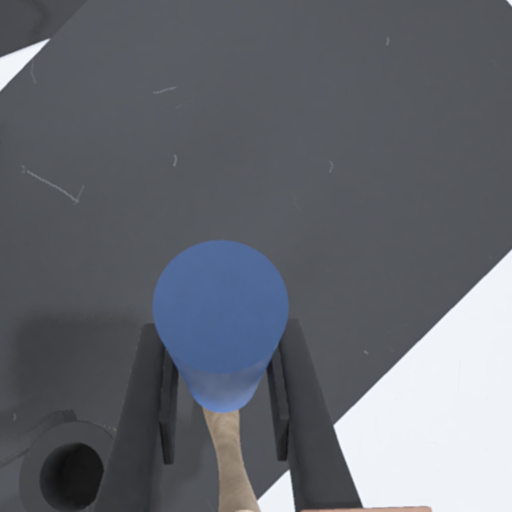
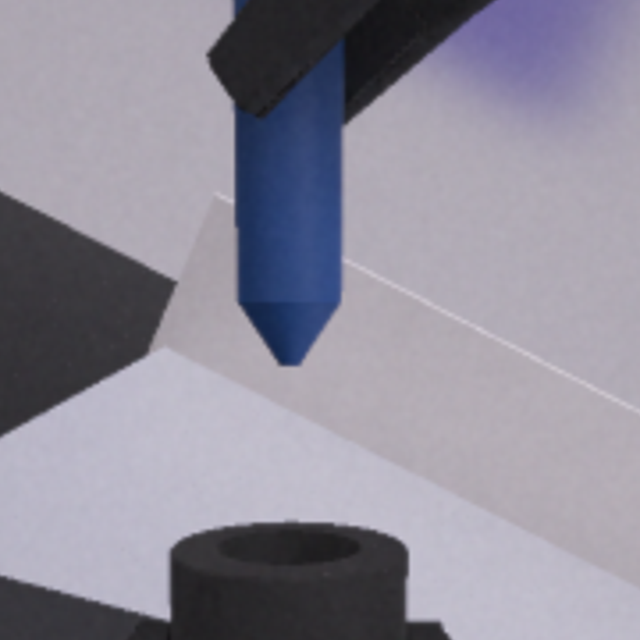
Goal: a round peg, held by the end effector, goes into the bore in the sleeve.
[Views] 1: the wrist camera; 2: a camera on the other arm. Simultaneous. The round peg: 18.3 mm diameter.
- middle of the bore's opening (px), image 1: [71, 476]
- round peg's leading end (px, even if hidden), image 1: [222, 380]
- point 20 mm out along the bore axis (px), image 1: [53, 479]
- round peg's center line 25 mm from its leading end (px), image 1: [222, 368]
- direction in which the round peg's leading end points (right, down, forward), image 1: [0.02, 0.36, 0.93]
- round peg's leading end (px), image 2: [289, 365]
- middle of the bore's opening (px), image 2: [288, 546]
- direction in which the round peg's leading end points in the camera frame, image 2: [0.00, 0.97, 0.22]
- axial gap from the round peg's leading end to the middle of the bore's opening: 20 mm
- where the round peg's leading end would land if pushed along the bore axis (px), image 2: [290, 479]
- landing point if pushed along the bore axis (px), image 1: [223, 388]
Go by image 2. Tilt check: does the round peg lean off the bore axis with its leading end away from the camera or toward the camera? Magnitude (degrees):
0°
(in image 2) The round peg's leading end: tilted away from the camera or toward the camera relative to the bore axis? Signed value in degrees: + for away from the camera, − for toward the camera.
0
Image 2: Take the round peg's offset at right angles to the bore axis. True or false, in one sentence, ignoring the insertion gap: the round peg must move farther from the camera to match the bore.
False, it must not move farther from the camera.
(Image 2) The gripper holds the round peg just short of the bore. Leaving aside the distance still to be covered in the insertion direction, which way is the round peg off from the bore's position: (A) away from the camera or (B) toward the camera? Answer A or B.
A
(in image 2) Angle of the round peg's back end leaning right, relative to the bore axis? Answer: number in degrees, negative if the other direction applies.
0
